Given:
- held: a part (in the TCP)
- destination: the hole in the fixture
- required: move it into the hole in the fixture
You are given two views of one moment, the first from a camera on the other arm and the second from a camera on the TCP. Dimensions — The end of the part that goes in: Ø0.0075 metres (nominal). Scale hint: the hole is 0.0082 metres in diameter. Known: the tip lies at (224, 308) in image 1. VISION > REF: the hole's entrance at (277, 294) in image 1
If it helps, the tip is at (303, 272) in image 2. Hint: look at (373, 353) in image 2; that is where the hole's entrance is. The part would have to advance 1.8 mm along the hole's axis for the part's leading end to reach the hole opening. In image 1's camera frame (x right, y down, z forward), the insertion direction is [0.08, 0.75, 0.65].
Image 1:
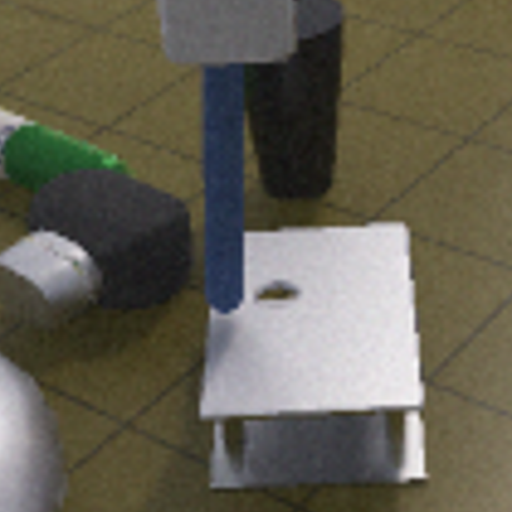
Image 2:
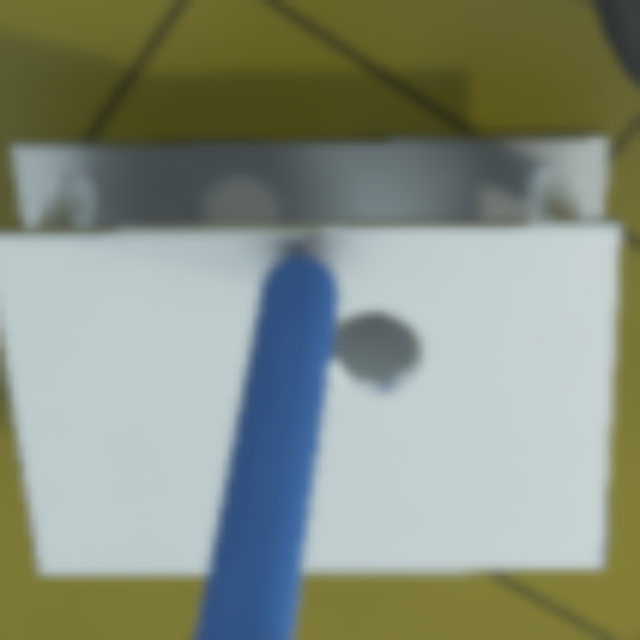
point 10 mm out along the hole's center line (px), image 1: (273, 254)
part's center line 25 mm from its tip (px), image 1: (224, 208)
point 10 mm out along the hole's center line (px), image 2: (371, 408)
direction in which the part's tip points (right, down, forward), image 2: [0.06, -0.69, 0.72]
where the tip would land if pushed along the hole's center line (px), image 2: (304, 263)
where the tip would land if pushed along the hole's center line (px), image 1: (225, 316)
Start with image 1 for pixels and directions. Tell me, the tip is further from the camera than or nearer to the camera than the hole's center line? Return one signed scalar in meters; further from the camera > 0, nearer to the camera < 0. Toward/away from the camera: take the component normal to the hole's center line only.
-0.0052
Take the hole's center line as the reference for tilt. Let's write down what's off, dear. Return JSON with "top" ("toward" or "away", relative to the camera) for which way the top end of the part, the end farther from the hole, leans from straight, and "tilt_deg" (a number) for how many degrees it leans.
{"top": "toward", "tilt_deg": 4}
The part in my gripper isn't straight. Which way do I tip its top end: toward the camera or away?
Away from the camera.
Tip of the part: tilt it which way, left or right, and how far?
5° to the right
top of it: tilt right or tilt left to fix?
left
